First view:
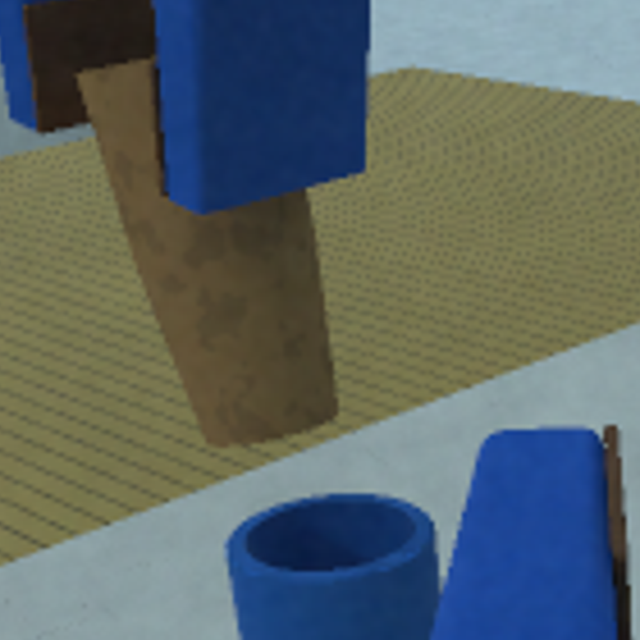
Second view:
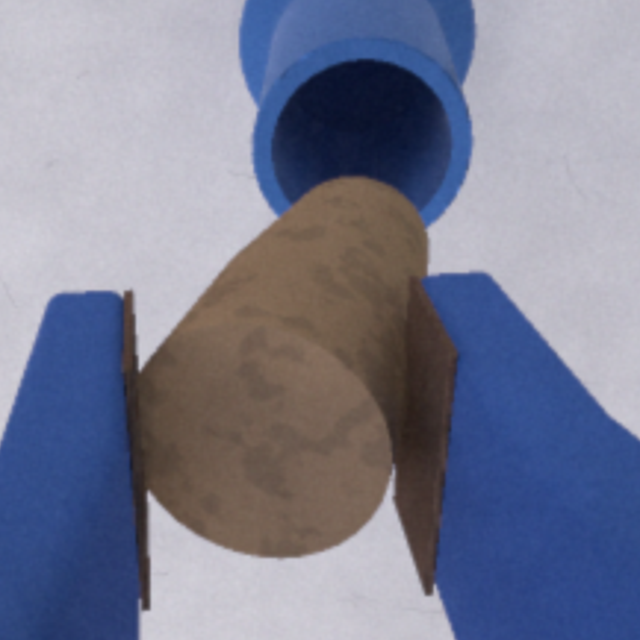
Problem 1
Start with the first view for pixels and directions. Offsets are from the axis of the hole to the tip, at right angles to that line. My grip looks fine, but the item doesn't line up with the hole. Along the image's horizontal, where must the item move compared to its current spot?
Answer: To the right of it.
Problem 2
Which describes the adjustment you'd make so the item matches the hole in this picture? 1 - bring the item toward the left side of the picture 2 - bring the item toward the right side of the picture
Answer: 2
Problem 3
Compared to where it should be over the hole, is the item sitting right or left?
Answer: left
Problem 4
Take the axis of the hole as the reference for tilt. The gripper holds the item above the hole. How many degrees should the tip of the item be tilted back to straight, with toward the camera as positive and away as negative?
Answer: -9.6°
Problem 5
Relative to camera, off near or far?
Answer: Near
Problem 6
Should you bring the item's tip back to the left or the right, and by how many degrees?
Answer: The left, 6.4°
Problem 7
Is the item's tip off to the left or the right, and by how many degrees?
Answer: The right, 6.4°
